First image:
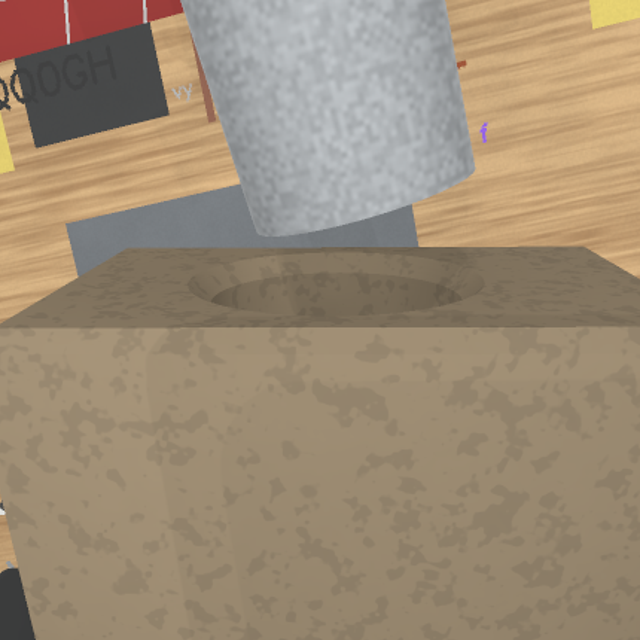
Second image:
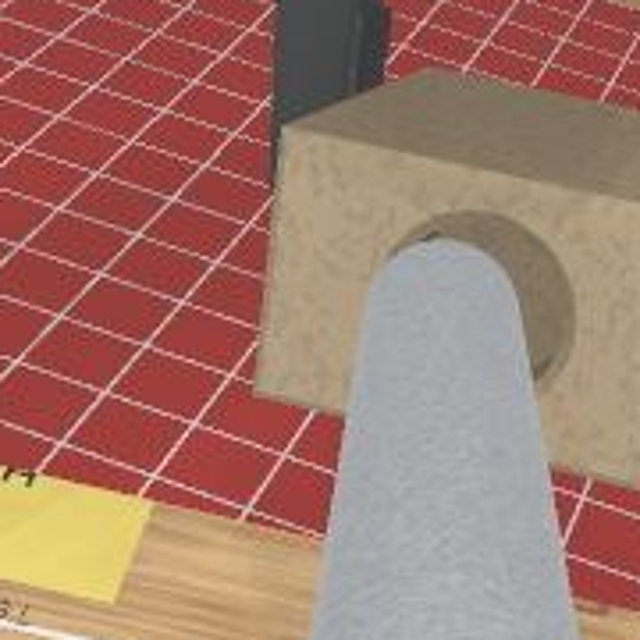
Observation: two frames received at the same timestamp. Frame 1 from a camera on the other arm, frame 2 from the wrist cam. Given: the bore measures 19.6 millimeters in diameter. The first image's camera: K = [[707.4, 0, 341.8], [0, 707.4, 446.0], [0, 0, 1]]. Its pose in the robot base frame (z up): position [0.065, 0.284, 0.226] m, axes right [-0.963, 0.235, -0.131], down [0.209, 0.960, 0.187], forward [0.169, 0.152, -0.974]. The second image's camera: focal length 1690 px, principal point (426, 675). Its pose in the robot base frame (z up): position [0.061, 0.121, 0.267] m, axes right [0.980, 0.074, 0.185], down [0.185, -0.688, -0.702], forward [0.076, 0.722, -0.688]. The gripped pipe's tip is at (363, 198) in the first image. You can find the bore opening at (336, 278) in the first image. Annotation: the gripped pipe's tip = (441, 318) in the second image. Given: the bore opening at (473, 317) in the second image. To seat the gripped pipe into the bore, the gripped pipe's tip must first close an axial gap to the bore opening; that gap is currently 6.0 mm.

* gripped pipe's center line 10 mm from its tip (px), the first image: (324, 46)
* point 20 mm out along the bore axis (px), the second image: (422, 365)
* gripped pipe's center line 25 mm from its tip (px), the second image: (442, 384)
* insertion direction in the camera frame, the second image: [0.27, -0.42, 0.86]
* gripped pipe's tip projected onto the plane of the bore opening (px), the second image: (456, 305)
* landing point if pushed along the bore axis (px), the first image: (362, 280)
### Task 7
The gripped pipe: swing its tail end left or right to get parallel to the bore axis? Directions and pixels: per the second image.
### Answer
left
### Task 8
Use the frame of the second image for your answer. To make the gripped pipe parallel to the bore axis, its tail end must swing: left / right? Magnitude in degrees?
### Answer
15.5° left
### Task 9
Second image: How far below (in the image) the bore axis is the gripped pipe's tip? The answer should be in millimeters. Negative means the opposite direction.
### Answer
-1.1
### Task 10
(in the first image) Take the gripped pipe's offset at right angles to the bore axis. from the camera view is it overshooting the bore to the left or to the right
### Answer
to the right
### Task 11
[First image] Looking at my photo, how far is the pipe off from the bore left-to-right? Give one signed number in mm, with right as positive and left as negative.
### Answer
+2.0 mm
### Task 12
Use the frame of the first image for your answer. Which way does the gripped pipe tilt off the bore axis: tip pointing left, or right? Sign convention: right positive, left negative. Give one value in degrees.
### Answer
15.3
